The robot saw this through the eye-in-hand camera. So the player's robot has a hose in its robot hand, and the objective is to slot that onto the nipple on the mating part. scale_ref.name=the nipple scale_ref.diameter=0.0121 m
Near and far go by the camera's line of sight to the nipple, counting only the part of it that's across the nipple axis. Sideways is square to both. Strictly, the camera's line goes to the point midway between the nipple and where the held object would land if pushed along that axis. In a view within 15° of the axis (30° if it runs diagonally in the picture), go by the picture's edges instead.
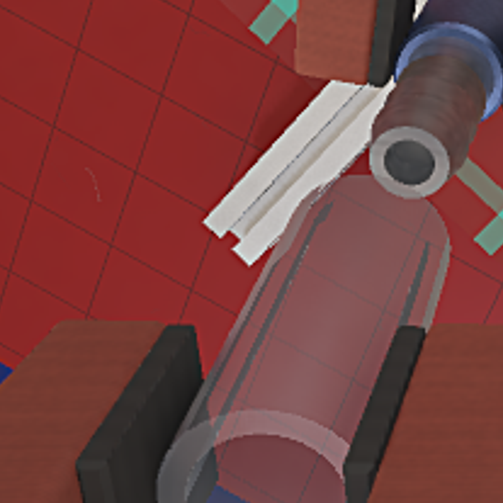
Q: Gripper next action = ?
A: It's lined up and straight, so slide it straight on.
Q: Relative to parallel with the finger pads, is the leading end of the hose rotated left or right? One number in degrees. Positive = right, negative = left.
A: -2
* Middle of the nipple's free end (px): (409, 162)
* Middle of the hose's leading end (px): (369, 245)
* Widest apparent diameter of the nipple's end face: 81 px
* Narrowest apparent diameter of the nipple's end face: 70 px
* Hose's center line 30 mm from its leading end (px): (298, 422)
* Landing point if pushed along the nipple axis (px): (409, 161)
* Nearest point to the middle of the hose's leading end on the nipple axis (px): (369, 246)
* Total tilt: 3 degrees
